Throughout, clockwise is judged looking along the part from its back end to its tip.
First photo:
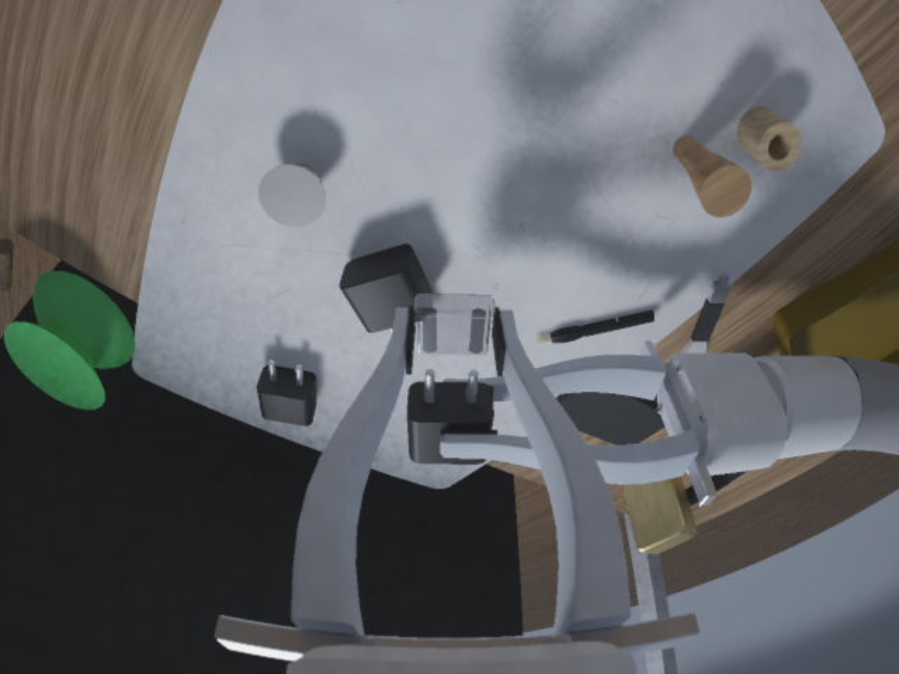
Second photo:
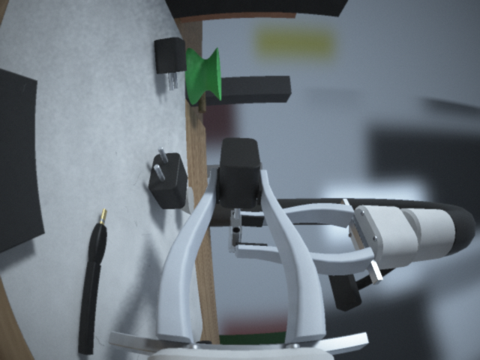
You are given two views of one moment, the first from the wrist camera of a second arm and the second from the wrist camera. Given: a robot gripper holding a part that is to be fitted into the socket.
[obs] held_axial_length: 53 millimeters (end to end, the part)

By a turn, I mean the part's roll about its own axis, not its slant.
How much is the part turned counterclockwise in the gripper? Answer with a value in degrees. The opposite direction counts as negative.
0.0
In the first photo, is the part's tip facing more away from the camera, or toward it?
toward
